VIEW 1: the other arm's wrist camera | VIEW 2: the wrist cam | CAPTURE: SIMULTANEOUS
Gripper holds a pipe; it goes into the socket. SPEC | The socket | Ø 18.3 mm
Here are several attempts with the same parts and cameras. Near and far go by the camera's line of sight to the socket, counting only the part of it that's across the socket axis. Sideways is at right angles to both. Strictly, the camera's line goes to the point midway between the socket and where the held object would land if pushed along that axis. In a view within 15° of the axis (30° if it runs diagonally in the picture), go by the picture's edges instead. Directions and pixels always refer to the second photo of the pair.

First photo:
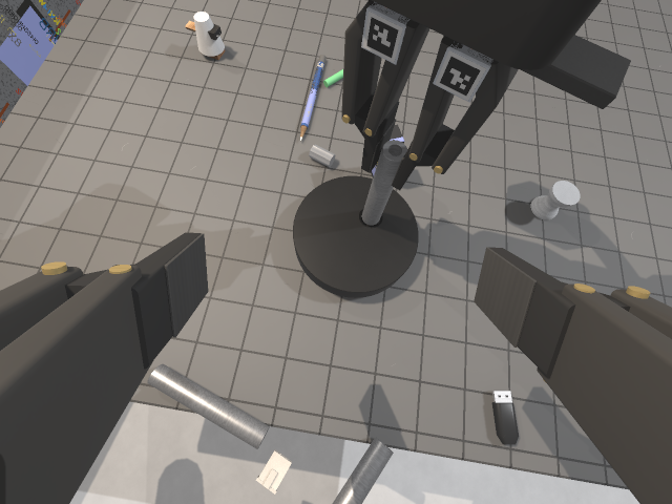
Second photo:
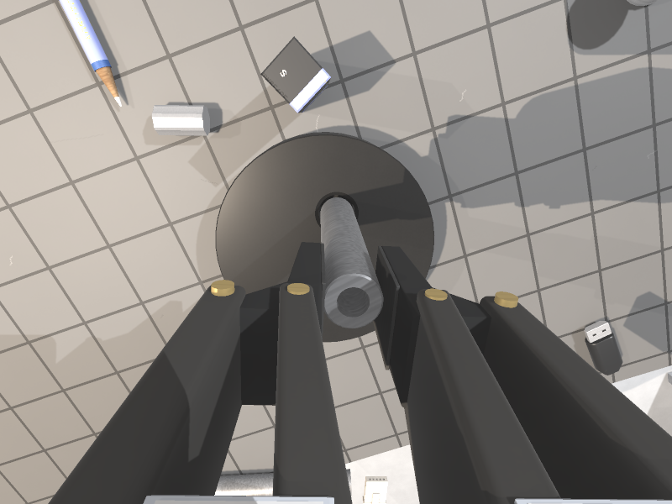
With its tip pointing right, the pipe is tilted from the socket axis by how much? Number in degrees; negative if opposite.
0
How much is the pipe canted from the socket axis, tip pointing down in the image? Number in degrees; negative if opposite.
0
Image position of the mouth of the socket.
x=336, y=213
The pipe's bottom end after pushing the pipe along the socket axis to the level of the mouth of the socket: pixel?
x=336, y=213
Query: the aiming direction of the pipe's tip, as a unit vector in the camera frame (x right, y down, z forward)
[-0.04, -0.33, 0.94]

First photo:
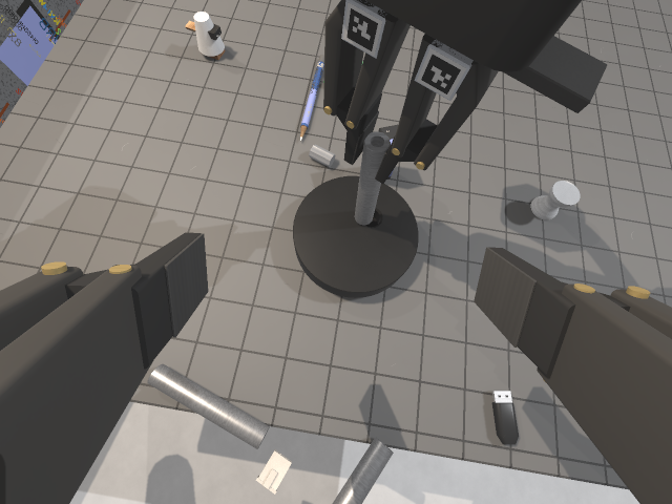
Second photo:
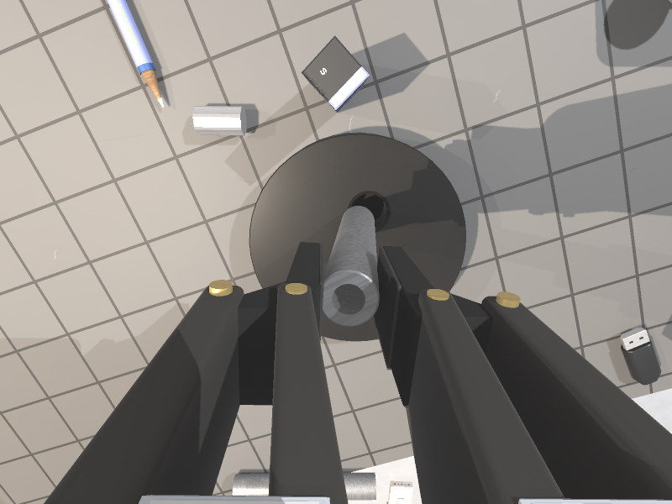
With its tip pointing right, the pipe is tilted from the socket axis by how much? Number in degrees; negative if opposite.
4
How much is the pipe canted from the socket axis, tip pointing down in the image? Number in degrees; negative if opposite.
2
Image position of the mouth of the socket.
x=368, y=212
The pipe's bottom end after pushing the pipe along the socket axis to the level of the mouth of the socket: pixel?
x=357, y=220
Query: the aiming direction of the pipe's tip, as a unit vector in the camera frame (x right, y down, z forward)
[0.08, -0.28, 0.96]

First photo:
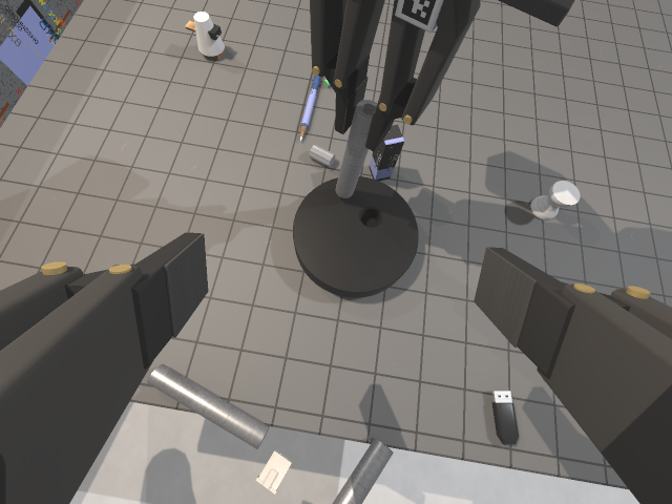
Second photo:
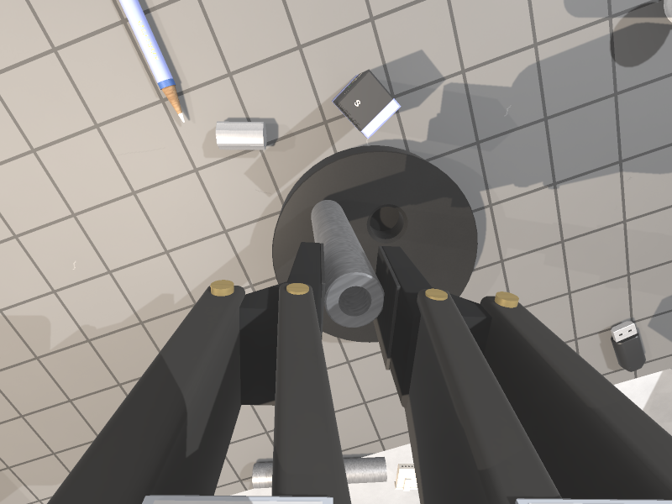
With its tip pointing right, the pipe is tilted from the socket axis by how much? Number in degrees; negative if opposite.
-4
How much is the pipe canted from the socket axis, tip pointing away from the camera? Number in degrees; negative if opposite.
2
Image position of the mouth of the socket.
x=387, y=224
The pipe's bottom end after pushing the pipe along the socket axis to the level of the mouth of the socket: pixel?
x=327, y=211
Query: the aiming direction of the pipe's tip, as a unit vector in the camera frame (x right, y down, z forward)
[-0.10, -0.32, 0.94]

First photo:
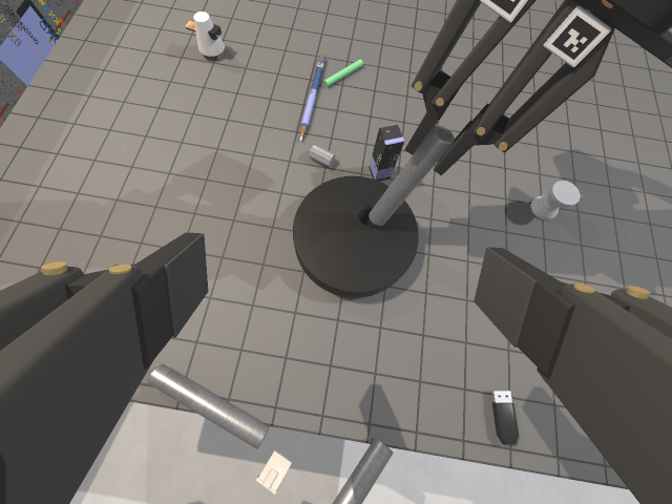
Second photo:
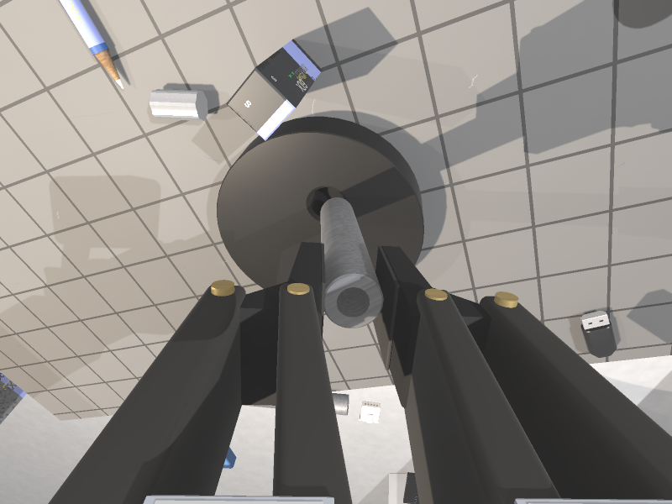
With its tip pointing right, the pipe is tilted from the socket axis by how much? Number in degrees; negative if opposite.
-5
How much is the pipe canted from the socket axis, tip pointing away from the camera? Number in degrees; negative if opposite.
19
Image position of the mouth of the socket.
x=327, y=205
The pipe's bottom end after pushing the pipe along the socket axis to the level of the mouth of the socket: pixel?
x=338, y=207
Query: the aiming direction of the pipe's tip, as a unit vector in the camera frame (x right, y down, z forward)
[-0.04, -0.33, 0.94]

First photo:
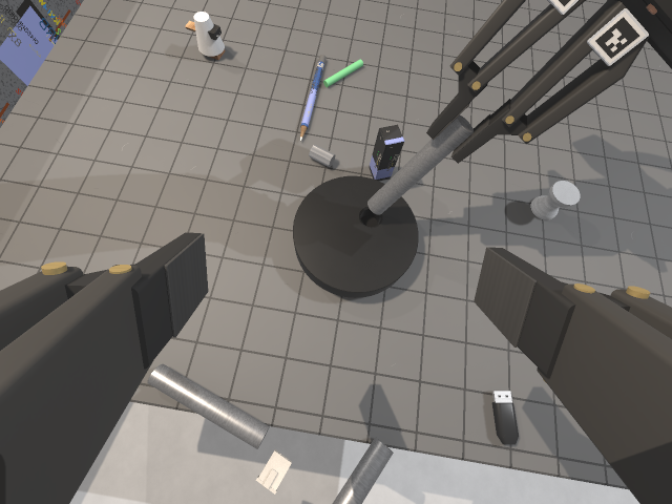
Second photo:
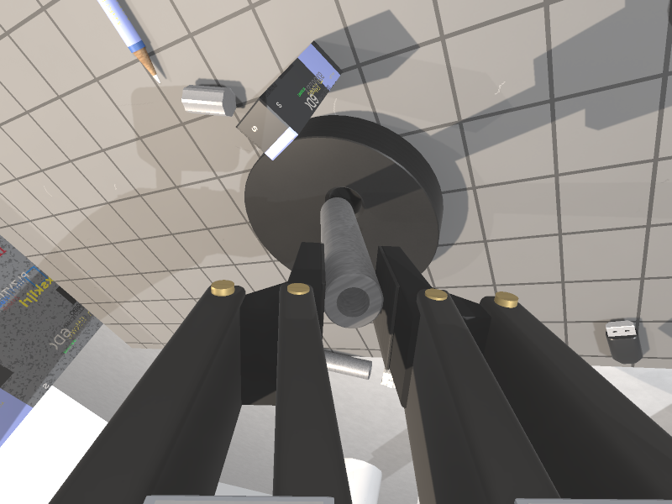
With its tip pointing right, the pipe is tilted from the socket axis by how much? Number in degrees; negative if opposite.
-8
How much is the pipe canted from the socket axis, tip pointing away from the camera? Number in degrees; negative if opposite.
31
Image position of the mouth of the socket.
x=344, y=203
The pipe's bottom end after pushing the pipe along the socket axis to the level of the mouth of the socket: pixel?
x=344, y=197
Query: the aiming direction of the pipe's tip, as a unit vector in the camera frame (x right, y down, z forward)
[-0.04, -0.33, 0.94]

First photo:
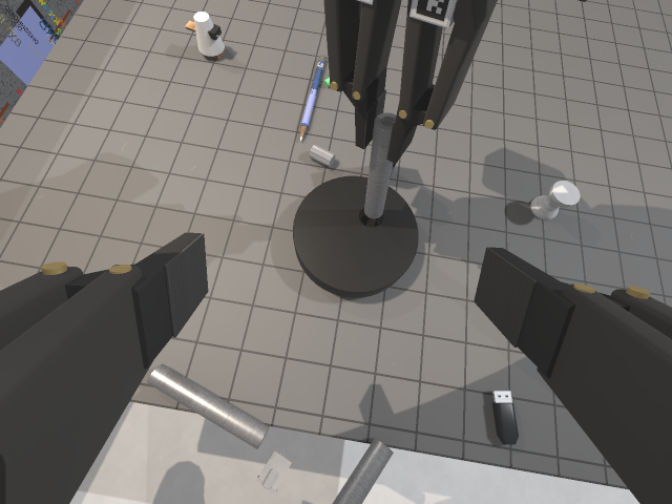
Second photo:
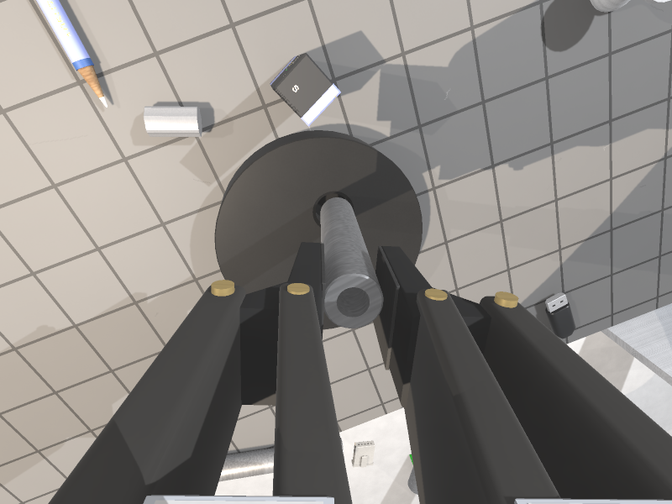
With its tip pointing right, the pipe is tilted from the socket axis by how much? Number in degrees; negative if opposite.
4
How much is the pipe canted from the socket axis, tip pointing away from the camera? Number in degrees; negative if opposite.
8
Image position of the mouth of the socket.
x=333, y=211
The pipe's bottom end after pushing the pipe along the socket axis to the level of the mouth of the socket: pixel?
x=333, y=207
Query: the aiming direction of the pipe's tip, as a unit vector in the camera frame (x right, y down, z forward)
[-0.04, -0.33, 0.94]
